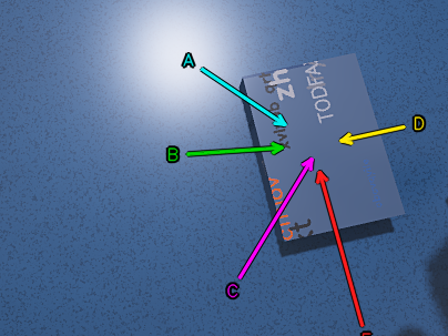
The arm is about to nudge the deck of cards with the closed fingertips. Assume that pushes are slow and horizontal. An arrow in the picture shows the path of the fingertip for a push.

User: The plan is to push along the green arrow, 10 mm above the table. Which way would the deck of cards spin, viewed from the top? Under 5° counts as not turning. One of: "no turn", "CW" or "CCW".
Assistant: no turn
